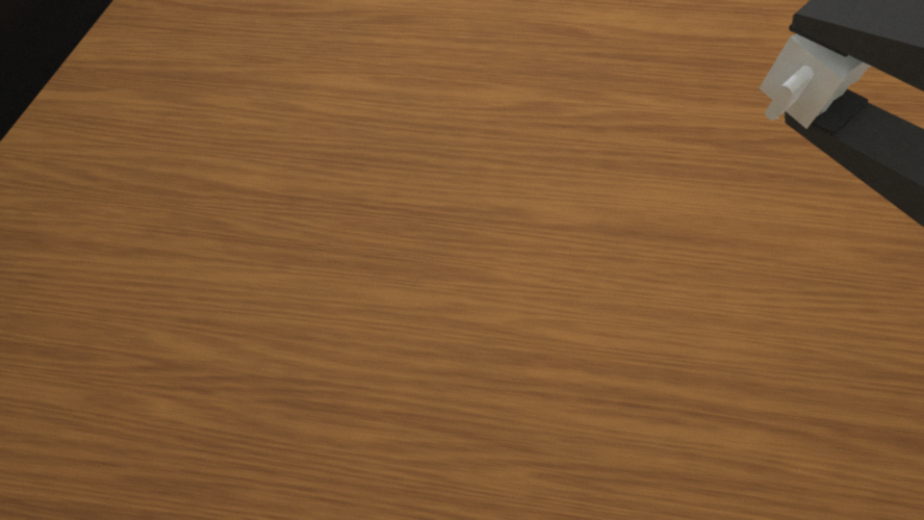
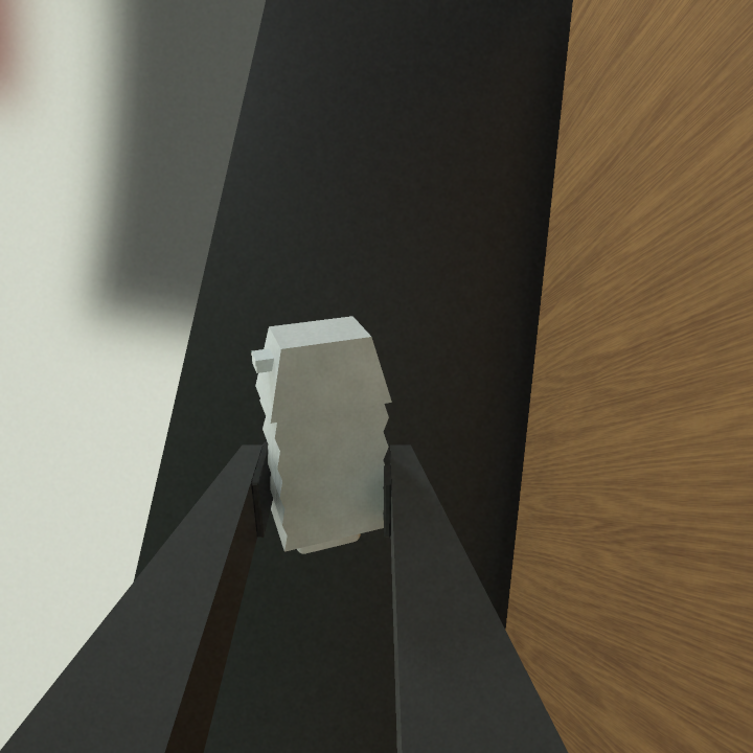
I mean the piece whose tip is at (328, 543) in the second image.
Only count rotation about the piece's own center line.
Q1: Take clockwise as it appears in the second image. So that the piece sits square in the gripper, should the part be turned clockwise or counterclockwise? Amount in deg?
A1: clockwise, 20°
